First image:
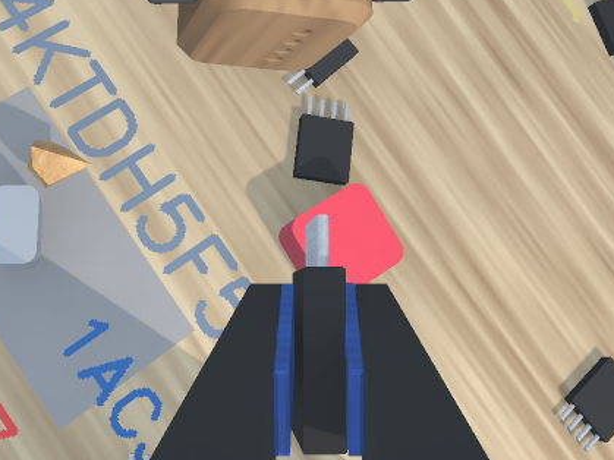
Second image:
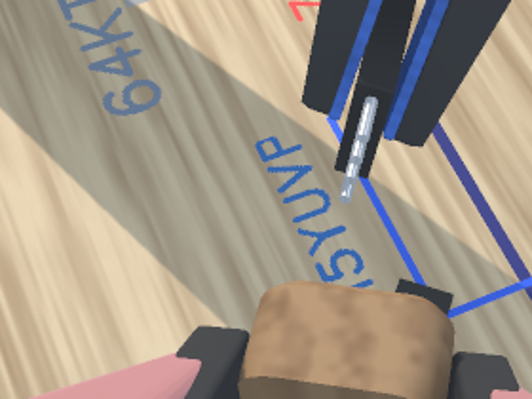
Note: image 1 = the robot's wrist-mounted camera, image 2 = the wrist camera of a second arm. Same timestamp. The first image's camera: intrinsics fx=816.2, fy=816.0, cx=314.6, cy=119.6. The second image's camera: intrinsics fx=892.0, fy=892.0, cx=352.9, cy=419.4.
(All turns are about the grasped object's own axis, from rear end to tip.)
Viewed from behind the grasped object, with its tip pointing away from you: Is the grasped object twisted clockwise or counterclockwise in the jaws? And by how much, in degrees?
6° clockwise
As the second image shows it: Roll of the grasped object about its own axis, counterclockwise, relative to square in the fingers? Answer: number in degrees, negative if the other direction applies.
6
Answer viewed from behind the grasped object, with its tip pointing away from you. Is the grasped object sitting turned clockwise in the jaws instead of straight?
yes
